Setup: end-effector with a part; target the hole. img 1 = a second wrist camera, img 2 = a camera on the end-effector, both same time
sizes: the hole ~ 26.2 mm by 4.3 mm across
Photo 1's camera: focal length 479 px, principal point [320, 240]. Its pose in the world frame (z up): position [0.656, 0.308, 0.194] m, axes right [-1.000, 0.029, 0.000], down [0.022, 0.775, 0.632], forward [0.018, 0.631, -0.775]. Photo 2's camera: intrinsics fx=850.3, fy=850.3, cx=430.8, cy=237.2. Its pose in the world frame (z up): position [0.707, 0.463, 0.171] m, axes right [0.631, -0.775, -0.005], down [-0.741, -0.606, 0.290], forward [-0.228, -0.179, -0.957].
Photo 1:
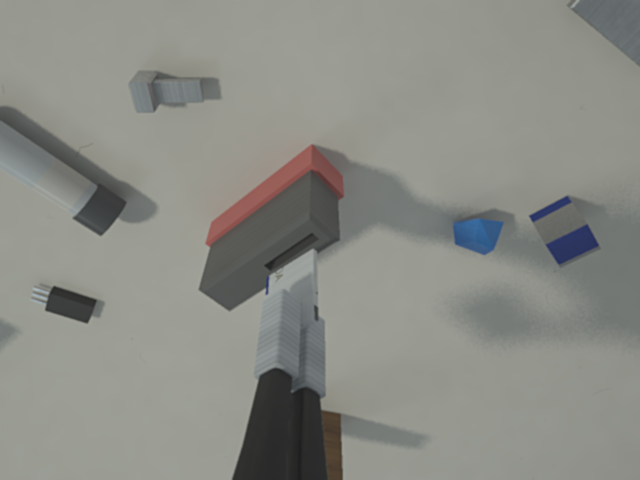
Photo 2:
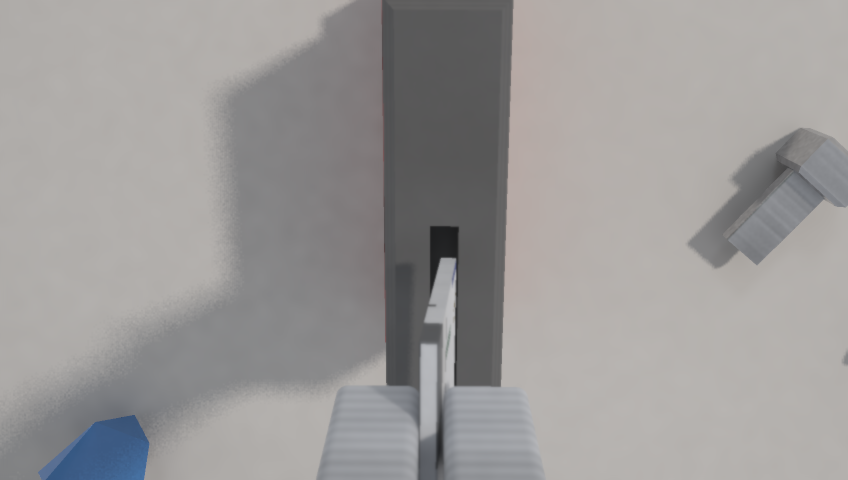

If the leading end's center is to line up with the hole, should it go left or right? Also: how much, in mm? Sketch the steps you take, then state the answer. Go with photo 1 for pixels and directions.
Leading end at [291, 264], hole at [290, 252]
Gap along the axis ≈ 8.3 mm
Pushed straight in, it lands at [292, 250]
Its miss has a component of 1.3 px right
Scale that way ≈ 2.53 px/mm
Offset = 1.3 / 2.53 = 0.5 mm
Answer: left, 0.5 mm

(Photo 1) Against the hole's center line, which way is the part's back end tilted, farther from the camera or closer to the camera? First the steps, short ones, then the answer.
Leading end at [291, 264]
10 mm back along its center line: [290, 284]
If it were straight, that would be at [289, 282]
The difference has a component of 1.6 px farther from the camera
At about 1.96 px/mm, that's 1.6 / 1.96 = 0.8 mm
Its back end leans asin(0.8 / 10) = 5° that way, so its leading end points closer to the camera
Answer: farther

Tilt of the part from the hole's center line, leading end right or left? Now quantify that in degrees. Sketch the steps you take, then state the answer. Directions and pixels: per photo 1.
Leading end at [291, 264]
10 mm back along its center line: [290, 284]
If it were straight, that would be at [289, 282]
The difference has a component of 0.8 px right
At about 2.73 px/mm, that's 0.8 / 2.73 = 0.3 mm
Its back end leans asin(0.3 / 10) = 2° that way, so its leading end points left
Answer: left, 2 degrees

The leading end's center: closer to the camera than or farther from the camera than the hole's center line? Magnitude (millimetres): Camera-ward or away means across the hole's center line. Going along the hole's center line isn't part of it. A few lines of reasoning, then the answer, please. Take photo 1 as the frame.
Photo 1: leading end at [291, 264], hole at [290, 252]
Photo 2: leading end at [447, 338], hole at [443, 308]
Let g be the gap along the axis, d the offset away from photo 1's camera, and s the offset to the right in photo 1
s ≈ 0.5 mm
In photo 1 it looks 4.5 mm out along the axis: 0.65 g + 0.76 d = 4.5
In photo 2 it looks 4.2 mm out along the axis: 0.37 g - 0.69 d + 0.63 s = 4.2
Solving: g = 8.3 mm, d = -1.2 mm
Answer: closer, 1.2 mm
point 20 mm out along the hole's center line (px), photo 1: [288, 288]
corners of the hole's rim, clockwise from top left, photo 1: [263, 265], [312, 232], [319, 239], [270, 271]
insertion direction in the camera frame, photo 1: [0.00, -0.63, 0.78]
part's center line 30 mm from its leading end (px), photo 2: [429, 438]
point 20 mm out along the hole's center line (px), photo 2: [444, 365]
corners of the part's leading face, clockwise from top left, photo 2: [441, 257], [456, 257], [453, 415], [439, 414]
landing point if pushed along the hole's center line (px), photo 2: [446, 316]
